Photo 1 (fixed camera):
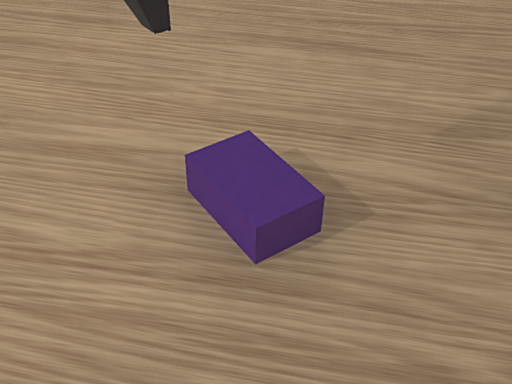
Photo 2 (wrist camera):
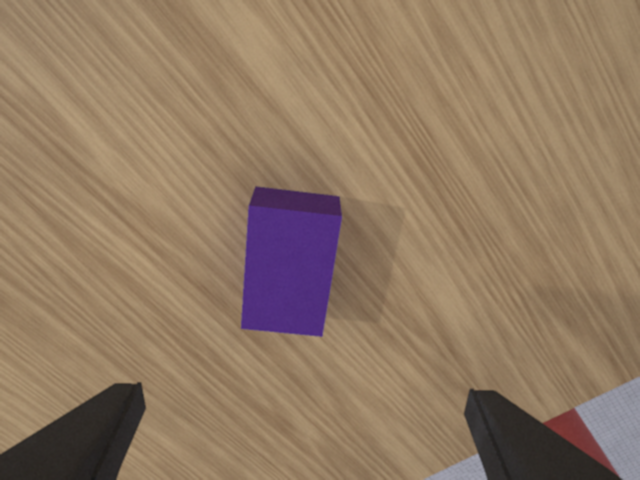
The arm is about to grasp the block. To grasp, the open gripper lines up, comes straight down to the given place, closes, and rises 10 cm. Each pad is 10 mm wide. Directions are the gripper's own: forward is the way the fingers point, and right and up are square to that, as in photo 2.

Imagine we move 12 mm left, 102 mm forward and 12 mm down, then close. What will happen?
It's held firmly, and lifts cleanly.

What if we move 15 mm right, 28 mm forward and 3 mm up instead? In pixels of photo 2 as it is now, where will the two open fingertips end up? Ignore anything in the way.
(215, 325) and (486, 331)

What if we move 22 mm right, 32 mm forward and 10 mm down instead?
(241, 349) and (496, 354)
